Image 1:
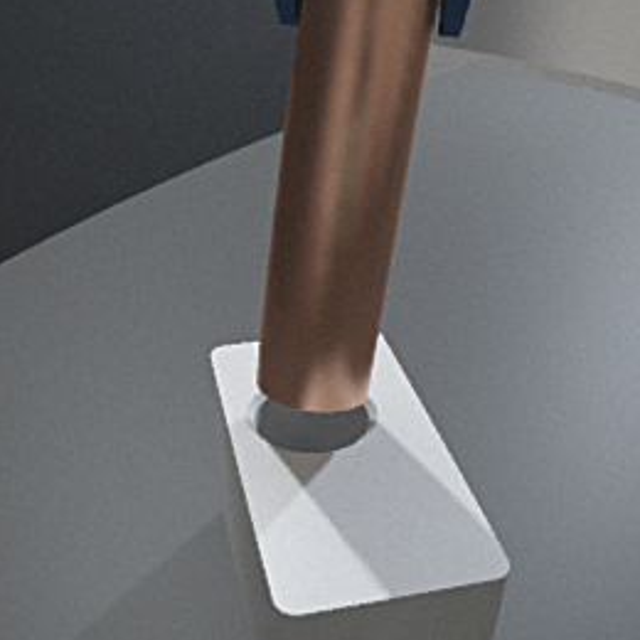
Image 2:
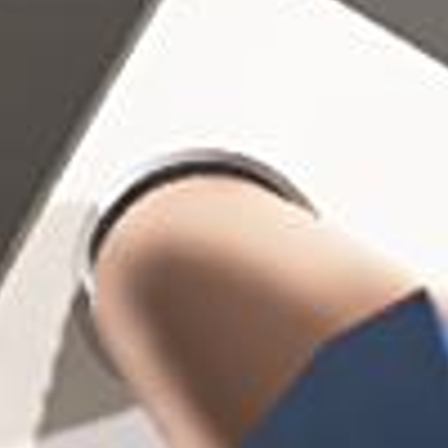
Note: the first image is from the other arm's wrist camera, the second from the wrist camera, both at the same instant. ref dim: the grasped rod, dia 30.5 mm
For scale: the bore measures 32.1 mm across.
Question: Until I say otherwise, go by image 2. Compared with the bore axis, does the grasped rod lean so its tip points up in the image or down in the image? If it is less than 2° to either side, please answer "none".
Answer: none
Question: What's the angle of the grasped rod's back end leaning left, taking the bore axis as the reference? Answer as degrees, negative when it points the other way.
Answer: -9.7
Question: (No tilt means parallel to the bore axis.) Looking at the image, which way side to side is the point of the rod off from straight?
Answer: Left
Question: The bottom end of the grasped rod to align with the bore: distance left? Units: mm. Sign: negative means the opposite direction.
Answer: 0
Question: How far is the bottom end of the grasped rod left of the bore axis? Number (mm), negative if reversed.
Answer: 0
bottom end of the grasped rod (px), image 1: [312, 384]
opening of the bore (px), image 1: [311, 412]
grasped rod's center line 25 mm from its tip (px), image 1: [324, 297]
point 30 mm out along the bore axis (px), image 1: [312, 316]
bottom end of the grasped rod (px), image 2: [207, 293]
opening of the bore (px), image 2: [202, 279]
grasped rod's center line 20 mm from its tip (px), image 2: [244, 326]
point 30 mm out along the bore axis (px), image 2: [213, 333]
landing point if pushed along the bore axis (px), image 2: [204, 278]
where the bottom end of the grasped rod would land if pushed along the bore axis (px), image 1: [312, 412]
